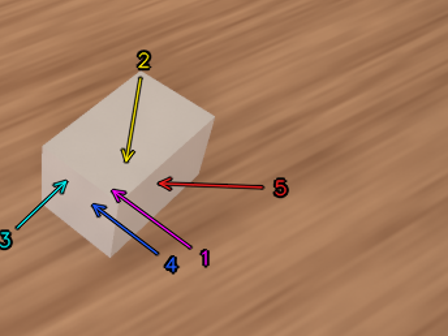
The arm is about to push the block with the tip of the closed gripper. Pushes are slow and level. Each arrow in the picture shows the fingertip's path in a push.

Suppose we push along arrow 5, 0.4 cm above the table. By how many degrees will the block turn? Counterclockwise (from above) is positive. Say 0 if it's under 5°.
19
